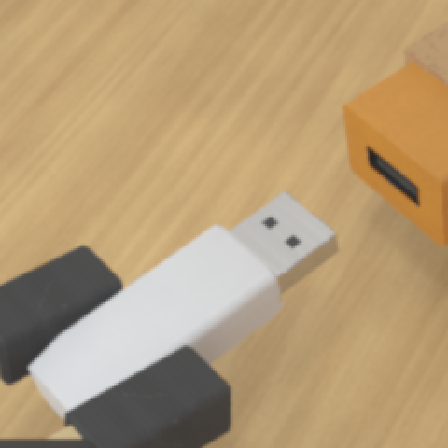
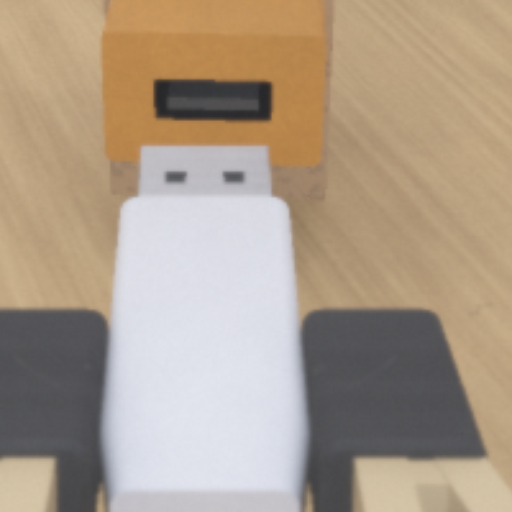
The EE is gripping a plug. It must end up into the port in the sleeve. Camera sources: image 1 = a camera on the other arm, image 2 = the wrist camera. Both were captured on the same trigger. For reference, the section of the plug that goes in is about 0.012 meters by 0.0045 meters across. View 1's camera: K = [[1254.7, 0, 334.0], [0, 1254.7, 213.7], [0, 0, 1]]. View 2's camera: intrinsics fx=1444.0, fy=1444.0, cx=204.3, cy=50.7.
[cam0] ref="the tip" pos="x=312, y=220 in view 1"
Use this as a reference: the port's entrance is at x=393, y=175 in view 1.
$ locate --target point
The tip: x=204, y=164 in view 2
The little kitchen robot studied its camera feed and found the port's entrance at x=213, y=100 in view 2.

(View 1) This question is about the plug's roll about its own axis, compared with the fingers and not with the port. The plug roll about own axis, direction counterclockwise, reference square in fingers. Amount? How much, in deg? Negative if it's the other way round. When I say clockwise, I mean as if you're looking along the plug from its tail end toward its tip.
0
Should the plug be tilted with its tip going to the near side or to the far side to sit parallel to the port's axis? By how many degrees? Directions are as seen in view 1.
near side, 2°
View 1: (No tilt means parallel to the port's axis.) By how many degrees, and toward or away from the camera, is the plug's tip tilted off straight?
2 degrees, away from the camera.
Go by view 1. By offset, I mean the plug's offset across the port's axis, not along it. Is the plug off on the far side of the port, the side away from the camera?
No
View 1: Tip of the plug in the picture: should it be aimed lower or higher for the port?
lower
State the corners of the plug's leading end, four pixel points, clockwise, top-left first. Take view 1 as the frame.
x=284, y=190, x=337, y=232, x=339, y=251, x=288, y=209
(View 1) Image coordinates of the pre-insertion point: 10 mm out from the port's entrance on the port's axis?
x=343, y=209
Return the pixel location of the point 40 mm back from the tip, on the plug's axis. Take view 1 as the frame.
x=95, y=379
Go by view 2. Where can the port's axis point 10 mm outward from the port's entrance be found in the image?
x=208, y=150
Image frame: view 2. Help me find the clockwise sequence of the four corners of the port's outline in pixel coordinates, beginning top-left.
x=153, y=78, x=272, y=81, x=271, y=122, x=154, y=119
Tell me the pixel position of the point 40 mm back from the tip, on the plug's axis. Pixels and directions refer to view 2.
x=204, y=468
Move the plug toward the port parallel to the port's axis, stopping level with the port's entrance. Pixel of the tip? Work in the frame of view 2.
x=212, y=83
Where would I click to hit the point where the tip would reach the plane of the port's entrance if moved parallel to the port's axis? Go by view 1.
x=391, y=167
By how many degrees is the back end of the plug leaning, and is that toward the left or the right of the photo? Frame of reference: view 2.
3°, toward the right.
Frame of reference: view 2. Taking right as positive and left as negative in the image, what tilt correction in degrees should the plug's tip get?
3°
